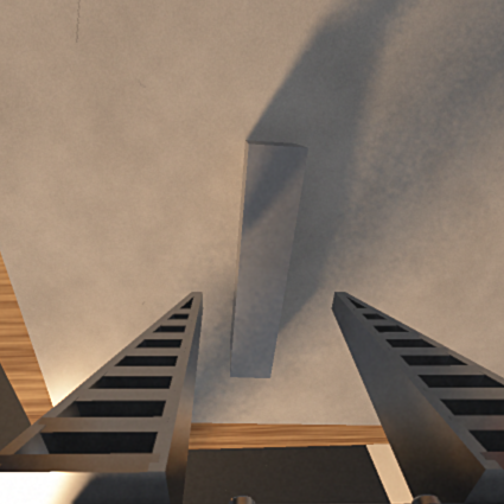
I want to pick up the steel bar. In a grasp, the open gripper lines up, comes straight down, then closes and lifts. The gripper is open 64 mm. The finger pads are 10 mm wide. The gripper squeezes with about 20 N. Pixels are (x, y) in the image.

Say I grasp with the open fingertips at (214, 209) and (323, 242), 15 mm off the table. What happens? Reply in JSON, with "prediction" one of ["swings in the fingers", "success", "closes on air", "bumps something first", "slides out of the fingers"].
{"prediction": "swings in the fingers"}
